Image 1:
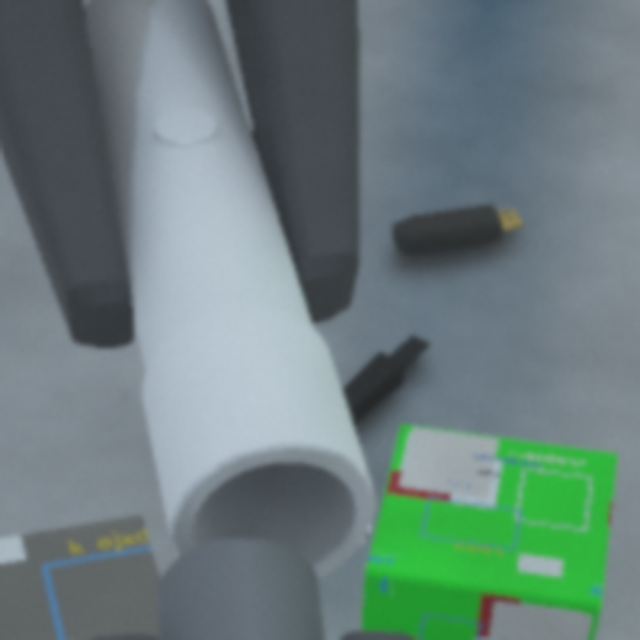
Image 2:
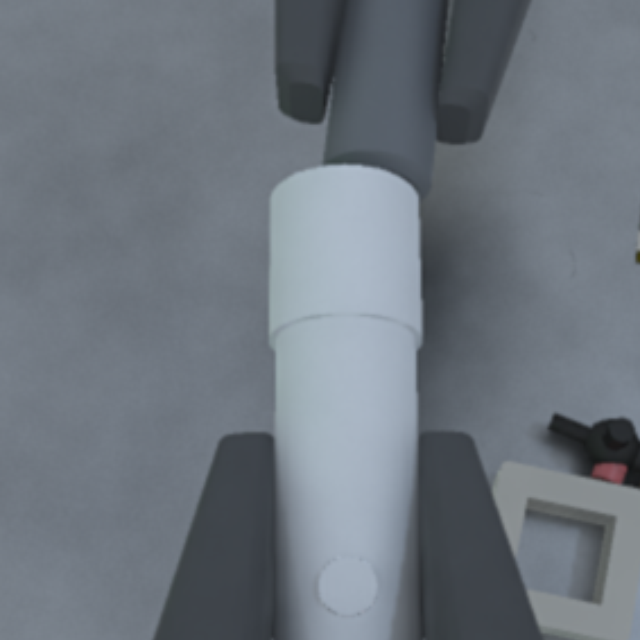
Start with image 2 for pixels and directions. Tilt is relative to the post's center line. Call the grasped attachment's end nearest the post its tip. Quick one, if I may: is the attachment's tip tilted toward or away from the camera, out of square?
Toward

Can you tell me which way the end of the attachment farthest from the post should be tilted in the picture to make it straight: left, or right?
Left

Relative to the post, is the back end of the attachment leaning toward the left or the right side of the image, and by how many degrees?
Toward the right side, 7 degrees

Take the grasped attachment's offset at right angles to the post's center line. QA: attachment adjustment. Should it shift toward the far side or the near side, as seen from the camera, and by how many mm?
Far side, 2.9 mm

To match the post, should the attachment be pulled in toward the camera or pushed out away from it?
Pushed out

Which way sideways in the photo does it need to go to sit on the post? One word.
right
